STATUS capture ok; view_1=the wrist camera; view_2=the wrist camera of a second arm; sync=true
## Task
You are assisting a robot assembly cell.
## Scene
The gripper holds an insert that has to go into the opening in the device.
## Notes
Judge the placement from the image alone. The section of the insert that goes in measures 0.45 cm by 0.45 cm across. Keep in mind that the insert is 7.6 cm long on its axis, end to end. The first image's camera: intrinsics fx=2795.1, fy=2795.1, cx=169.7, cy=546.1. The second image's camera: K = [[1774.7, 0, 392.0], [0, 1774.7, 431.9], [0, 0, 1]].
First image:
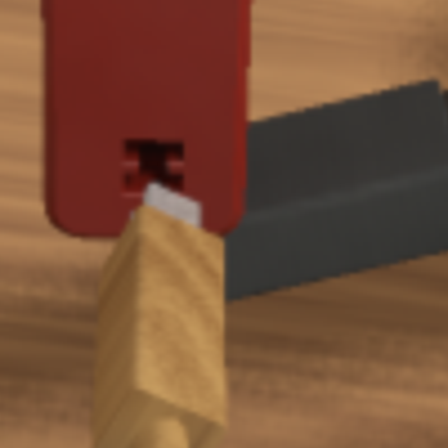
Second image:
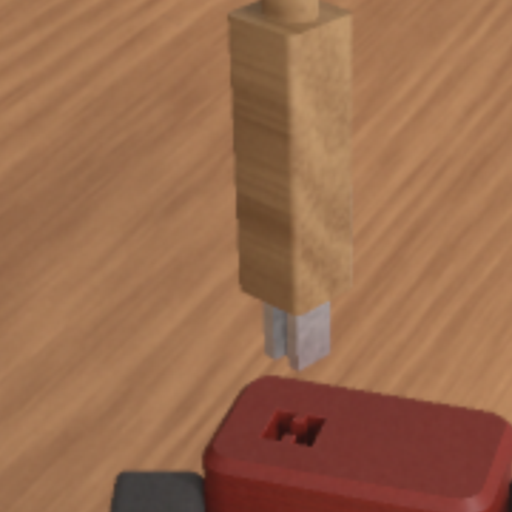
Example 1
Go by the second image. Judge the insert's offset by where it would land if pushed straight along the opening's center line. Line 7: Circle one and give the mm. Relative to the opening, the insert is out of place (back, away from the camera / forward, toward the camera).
Forward, toward the camera, 1 mm
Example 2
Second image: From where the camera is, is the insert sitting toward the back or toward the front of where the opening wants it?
front
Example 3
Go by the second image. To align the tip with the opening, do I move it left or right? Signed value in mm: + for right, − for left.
0
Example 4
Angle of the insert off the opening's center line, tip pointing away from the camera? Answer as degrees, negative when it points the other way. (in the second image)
0
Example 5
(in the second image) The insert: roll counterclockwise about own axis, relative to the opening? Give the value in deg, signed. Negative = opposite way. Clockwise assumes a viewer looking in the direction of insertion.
-27
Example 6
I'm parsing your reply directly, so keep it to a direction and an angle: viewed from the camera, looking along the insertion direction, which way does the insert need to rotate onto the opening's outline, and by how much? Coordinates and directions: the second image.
counterclockwise 27°
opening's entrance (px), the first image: (153, 167)
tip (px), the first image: (162, 212)
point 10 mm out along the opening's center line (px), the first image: (152, 224)
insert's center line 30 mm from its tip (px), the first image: (158, 413)
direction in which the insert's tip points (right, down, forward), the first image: [0.01, -0.60, 0.80]
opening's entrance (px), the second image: (293, 427)
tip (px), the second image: (297, 354)
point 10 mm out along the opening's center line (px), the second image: (293, 341)
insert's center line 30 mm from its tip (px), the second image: (290, 61)
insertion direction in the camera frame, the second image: [-0.03, 0.82, 0.57]
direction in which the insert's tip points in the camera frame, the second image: [-0.01, 0.83, 0.56]
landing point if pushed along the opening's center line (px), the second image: (297, 432)
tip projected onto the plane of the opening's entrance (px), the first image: (163, 161)
